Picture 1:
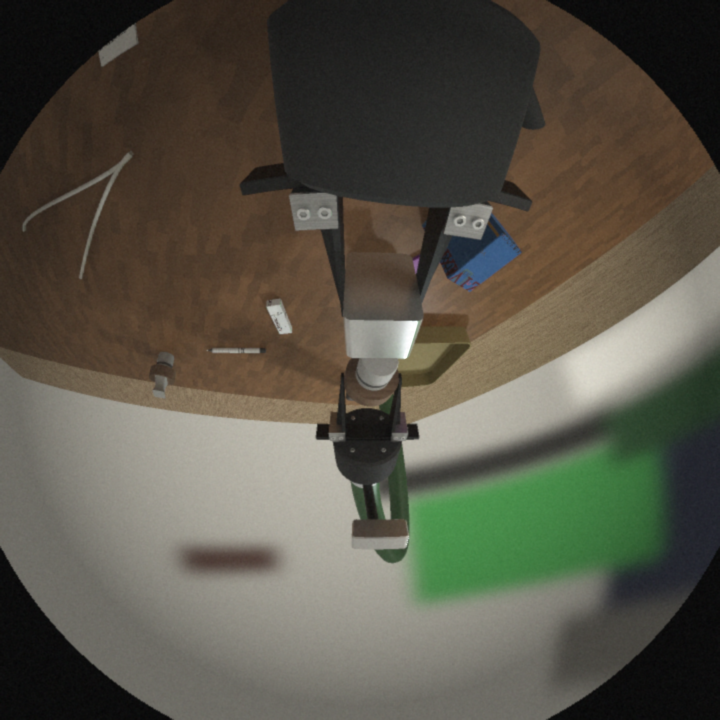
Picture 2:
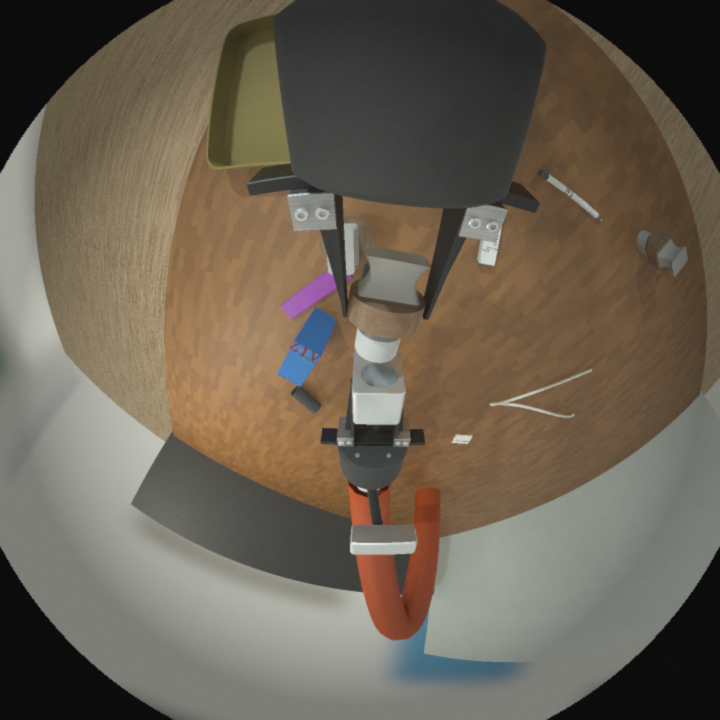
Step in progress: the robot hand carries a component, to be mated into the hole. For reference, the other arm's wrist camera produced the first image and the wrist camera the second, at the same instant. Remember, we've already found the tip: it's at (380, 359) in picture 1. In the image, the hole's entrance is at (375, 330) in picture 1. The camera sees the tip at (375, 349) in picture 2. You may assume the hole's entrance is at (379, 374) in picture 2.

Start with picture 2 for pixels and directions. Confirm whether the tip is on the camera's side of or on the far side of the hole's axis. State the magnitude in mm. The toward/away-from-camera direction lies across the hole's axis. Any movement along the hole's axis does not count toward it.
6 mm to the camera's side
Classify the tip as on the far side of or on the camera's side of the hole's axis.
Camera's side
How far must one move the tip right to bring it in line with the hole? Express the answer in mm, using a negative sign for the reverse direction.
5
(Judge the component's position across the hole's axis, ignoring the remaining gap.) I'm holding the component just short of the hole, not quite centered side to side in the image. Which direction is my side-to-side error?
Leftward.
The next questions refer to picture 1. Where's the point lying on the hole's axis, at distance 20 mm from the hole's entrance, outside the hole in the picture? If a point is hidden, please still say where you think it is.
(374, 346)
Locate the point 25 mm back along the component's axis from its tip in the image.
(373, 372)
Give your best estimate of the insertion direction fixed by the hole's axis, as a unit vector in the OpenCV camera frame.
[0.01, -0.47, -0.88]
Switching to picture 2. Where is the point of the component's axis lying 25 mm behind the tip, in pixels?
(382, 319)
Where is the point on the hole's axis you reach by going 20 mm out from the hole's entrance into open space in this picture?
(381, 354)
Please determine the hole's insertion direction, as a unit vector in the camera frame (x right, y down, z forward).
[0.00, 0.75, 0.66]
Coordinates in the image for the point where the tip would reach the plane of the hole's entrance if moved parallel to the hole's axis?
(373, 378)
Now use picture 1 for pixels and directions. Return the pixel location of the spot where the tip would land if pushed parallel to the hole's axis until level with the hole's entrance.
(383, 337)
